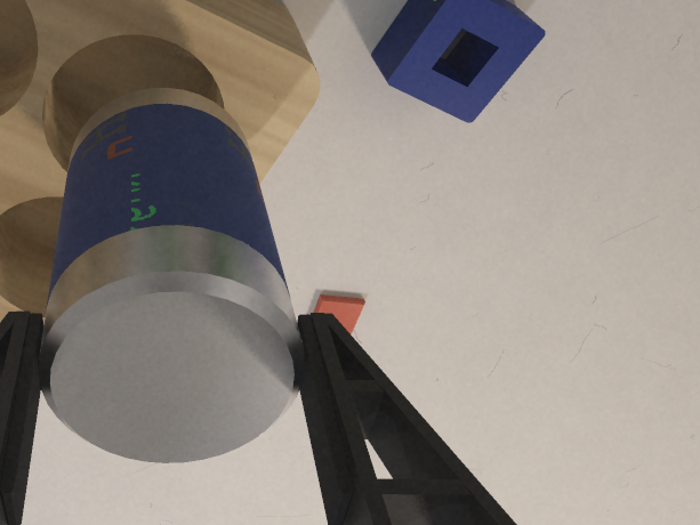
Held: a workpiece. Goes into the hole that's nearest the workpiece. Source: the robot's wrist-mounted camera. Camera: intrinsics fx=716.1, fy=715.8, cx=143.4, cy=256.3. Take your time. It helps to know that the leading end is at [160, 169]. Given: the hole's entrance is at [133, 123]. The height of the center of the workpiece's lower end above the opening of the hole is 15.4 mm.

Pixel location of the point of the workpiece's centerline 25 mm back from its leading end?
[163, 231]

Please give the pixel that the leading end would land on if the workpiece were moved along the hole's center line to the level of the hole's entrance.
[158, 135]

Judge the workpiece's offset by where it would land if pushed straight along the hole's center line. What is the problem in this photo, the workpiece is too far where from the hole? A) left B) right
B

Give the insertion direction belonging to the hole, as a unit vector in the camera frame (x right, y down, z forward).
[0.00, -0.62, 0.78]

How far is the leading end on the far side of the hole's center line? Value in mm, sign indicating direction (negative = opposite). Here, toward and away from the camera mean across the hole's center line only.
3.5

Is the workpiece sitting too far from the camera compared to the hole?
Yes

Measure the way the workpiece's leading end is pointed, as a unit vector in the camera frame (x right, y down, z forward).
[-0.01, -0.59, 0.81]

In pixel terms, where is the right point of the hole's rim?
[224, 122]

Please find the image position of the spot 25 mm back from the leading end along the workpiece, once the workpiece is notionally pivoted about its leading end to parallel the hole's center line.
[162, 235]

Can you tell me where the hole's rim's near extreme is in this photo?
[131, 34]

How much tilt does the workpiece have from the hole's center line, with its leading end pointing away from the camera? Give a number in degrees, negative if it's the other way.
2

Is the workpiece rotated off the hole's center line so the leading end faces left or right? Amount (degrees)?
0°
